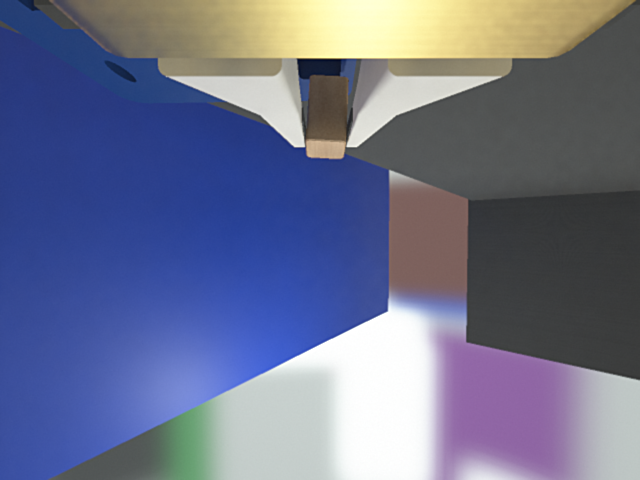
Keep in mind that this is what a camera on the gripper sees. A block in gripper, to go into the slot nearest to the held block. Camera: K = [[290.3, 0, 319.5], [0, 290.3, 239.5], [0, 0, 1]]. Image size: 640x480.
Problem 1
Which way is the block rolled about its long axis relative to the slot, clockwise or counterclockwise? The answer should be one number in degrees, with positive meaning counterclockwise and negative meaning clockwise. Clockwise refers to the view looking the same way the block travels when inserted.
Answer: -2

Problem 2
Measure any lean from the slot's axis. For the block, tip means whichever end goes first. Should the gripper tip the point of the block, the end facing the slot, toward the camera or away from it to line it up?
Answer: Toward the camera

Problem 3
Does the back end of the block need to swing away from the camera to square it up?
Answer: Yes

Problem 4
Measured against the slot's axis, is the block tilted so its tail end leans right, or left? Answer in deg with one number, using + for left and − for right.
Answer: 3

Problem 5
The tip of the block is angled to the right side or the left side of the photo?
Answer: It is angled to the right side.

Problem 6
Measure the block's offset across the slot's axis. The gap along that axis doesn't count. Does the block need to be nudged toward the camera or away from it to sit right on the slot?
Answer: Toward it

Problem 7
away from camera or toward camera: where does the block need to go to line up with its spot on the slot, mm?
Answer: toward camera, 1.8 mm

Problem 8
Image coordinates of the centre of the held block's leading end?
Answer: (328, 88)

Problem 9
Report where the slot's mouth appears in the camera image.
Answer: (319, 68)

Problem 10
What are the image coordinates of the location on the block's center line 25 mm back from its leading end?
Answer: (325, 142)

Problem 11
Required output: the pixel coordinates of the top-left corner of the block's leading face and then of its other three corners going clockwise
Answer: (310, 74), (348, 76), (344, 100), (311, 98)

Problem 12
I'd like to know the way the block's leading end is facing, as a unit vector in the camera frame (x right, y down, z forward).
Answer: [0.06, -0.99, 0.15]

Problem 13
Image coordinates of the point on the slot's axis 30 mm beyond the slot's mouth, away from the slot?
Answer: (319, 138)

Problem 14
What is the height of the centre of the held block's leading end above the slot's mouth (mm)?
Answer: 7.6 mm

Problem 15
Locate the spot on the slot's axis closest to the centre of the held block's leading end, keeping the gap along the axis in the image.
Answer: (319, 86)

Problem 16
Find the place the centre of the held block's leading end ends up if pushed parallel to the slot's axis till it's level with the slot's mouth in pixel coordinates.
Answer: (328, 70)

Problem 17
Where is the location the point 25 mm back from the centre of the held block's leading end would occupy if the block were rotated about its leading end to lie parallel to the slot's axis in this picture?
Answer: (328, 146)
